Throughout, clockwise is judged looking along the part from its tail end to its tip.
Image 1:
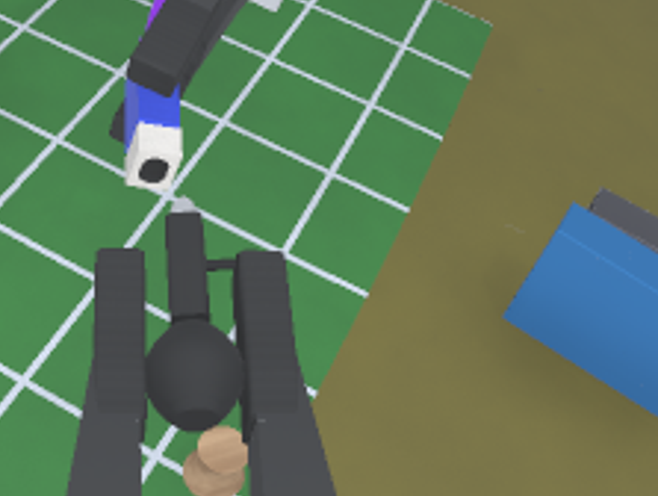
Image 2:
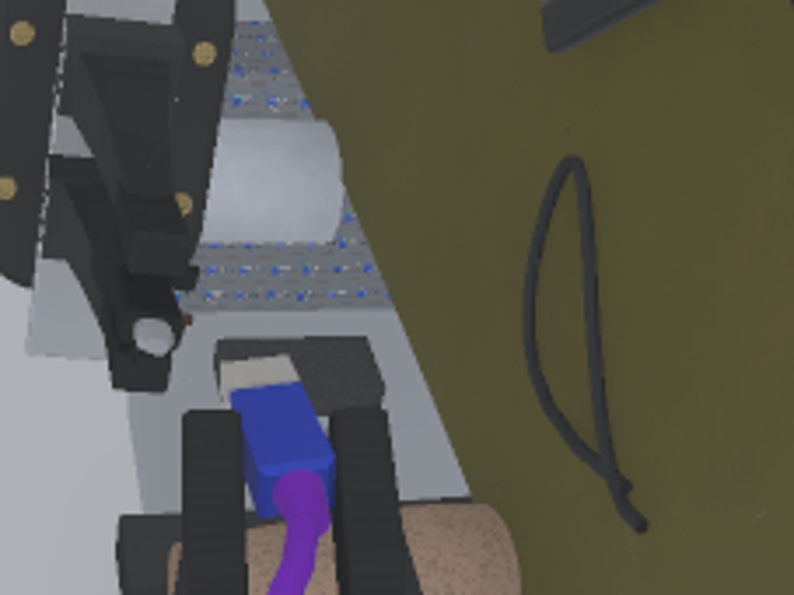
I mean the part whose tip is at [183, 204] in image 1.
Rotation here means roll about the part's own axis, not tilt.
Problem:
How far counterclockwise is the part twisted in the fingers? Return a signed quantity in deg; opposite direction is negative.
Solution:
8.7
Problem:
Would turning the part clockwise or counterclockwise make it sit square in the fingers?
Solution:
Clockwise
